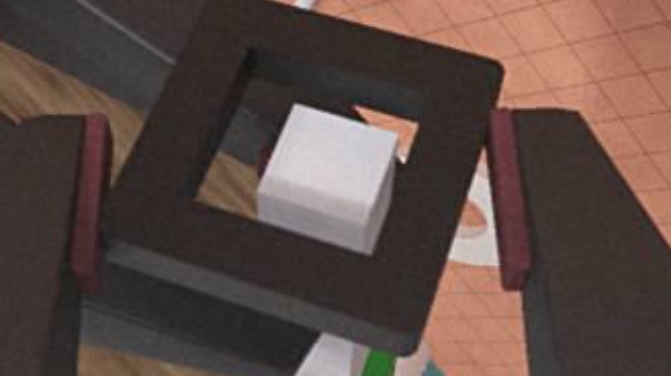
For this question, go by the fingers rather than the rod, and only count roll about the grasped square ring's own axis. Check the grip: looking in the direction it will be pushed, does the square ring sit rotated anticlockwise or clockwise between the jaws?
It sits rotated clockwise between the jaws.

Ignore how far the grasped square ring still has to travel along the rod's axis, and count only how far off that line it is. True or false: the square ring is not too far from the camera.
True

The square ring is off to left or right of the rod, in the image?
Left
